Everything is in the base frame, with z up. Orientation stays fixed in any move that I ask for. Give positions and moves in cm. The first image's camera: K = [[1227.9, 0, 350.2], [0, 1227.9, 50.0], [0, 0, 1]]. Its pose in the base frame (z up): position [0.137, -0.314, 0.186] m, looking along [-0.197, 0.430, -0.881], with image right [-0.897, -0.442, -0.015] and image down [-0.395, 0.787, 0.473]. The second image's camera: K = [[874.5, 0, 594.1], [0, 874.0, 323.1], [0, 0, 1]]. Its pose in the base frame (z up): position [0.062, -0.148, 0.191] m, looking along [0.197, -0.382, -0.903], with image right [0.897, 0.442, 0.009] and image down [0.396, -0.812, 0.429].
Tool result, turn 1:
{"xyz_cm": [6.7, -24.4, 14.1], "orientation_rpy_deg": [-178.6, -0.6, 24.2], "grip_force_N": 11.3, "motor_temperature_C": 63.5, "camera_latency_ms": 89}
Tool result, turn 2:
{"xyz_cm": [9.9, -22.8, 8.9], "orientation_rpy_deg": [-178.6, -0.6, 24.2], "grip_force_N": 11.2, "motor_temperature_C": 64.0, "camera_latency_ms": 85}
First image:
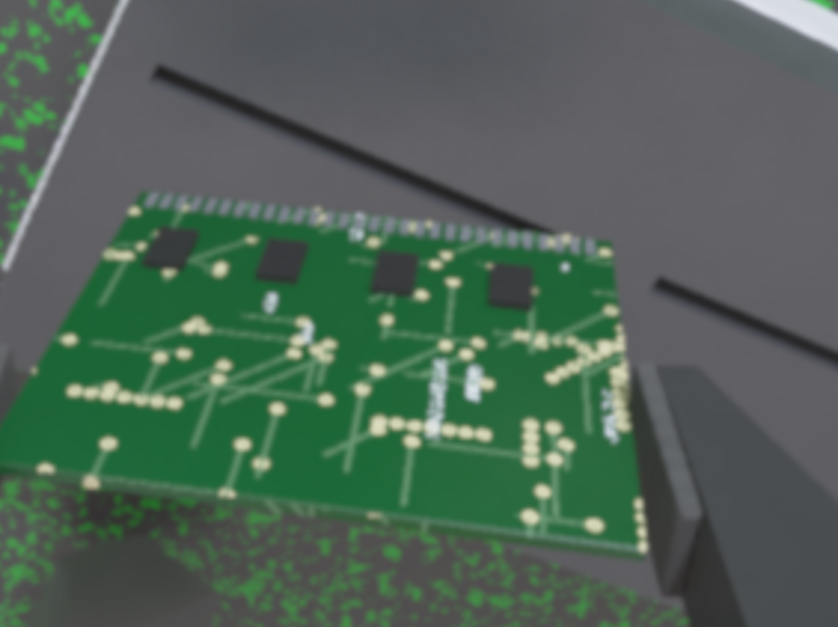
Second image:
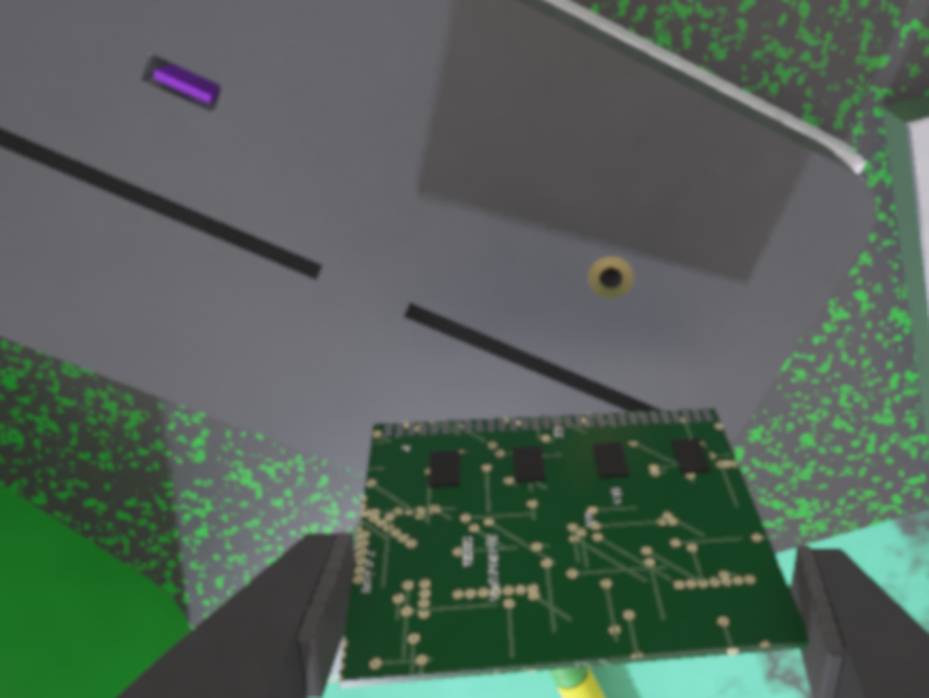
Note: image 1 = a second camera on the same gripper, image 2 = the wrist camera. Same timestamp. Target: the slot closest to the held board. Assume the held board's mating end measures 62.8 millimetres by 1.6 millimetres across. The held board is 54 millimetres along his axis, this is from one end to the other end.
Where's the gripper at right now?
[9.9, -22.8, 8.9]
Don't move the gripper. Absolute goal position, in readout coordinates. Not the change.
[9.9, -22.8, 8.9]
